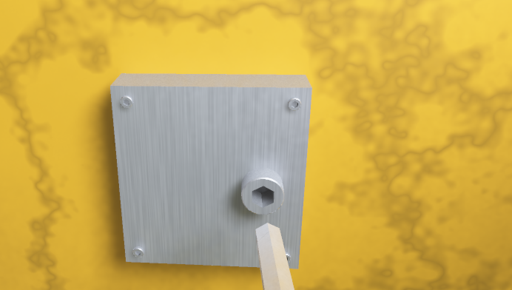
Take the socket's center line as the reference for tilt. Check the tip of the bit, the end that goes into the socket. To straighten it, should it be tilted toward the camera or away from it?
Toward the camera

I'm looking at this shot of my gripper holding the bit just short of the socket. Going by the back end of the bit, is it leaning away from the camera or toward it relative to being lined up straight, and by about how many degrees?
Toward the camera, 3°

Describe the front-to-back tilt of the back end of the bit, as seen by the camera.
Leaning toward the camera

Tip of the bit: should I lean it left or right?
Right.
